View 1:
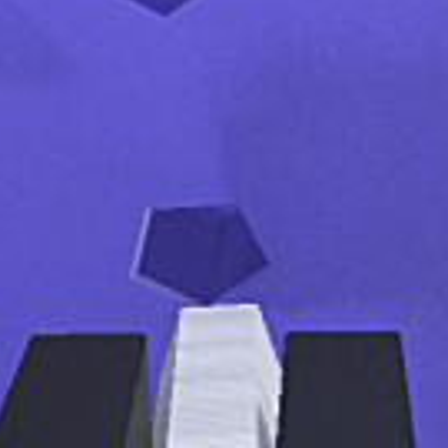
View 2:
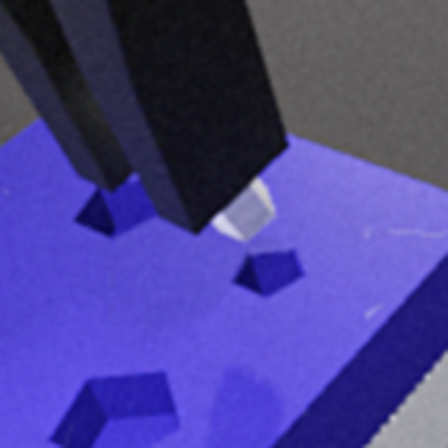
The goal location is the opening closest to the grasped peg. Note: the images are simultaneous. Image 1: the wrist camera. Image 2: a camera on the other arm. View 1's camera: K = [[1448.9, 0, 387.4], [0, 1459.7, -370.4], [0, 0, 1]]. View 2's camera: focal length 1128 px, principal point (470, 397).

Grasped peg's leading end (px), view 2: (248, 215)
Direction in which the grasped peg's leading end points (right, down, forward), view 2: [0.33, 0.43, 0.84]

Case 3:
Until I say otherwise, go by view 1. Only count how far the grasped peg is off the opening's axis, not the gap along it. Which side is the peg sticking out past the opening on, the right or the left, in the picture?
right

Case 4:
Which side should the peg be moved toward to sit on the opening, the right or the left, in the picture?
left
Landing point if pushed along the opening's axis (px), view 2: (261, 259)
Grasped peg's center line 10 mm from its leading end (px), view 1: (216, 431)

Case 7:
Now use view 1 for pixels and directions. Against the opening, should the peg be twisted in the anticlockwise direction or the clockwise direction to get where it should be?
anticlockwise

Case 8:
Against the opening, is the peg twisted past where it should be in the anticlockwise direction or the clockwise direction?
clockwise
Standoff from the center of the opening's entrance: 9.4 mm

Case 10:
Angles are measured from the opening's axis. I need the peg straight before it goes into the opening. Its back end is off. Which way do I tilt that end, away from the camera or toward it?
Away from the camera.

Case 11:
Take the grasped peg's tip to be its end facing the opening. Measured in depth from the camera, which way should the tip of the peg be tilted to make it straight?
Toward the camera
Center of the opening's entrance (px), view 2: (268, 270)
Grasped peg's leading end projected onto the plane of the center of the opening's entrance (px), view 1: (230, 266)
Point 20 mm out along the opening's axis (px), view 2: (238, 170)
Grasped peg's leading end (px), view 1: (220, 357)

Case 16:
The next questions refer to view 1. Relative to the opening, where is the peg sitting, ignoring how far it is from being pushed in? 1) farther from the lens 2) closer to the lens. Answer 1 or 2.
1
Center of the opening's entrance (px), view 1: (198, 255)

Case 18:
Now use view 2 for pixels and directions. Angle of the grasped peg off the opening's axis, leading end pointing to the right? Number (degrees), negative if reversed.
17

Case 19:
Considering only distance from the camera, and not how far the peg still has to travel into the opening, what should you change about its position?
Move it closer to the camera

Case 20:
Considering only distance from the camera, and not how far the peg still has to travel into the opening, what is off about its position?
It is too far from the camera
